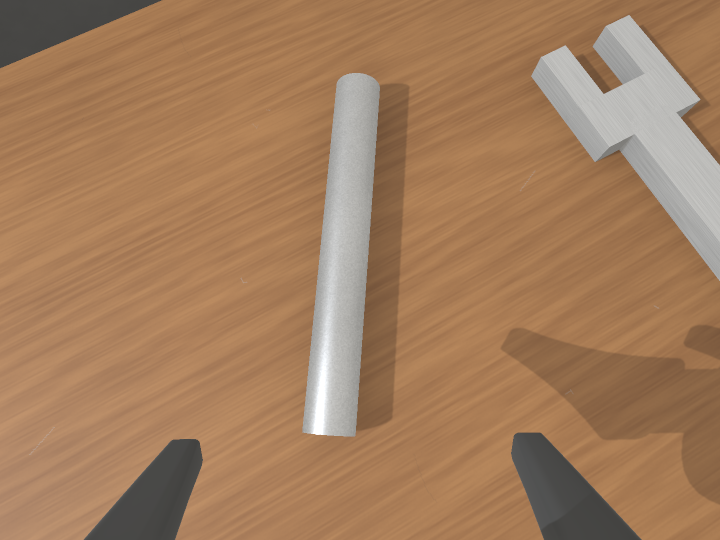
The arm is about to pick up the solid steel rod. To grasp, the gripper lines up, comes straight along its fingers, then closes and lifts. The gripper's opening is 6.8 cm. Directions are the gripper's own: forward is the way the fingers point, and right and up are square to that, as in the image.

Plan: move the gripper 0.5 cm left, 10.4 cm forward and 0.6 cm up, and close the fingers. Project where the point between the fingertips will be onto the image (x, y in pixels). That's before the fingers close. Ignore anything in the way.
(342, 249)

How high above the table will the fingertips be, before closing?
2.1 cm

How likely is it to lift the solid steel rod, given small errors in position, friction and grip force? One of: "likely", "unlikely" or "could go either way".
unlikely
